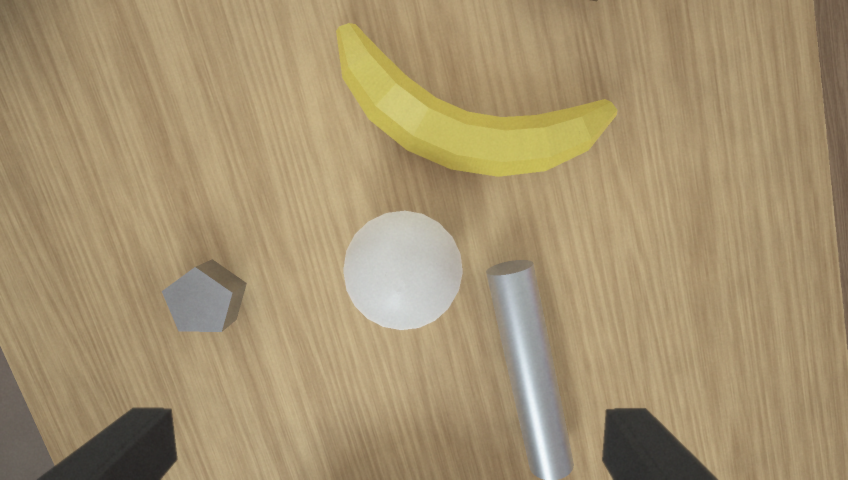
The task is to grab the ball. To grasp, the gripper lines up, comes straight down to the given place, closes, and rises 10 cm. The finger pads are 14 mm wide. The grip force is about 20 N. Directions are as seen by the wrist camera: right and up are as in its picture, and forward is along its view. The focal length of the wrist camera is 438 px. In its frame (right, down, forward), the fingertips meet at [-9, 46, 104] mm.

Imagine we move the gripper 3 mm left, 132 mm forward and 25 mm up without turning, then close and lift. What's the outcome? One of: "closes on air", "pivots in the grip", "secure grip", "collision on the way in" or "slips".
slips

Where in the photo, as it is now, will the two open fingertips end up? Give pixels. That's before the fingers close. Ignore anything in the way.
[309, 279] and [498, 279]

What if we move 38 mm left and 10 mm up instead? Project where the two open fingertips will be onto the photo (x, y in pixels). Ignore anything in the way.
[15, 393] and [441, 393]

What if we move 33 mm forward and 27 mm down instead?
[234, 471] and [560, 472]

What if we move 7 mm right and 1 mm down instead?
[205, 439] and [633, 440]

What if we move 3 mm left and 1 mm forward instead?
[164, 431] and [587, 432]

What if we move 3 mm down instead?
[175, 445] and [603, 447]

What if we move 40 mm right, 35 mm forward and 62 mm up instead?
[362, 190] and [684, 188]
